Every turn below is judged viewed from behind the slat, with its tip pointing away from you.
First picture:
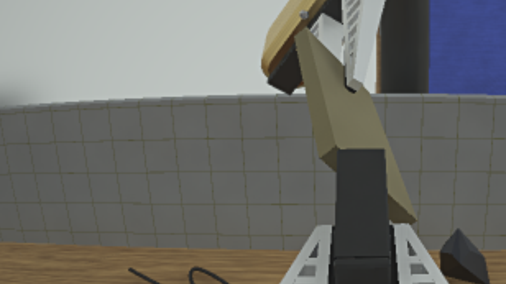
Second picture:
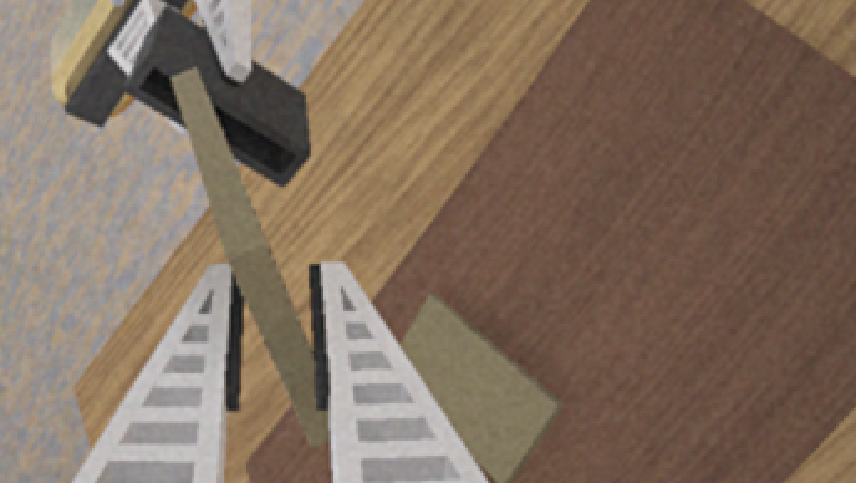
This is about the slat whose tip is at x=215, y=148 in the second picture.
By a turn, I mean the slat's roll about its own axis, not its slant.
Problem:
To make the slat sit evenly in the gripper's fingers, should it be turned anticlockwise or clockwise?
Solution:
clockwise
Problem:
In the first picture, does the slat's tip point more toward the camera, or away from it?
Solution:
toward
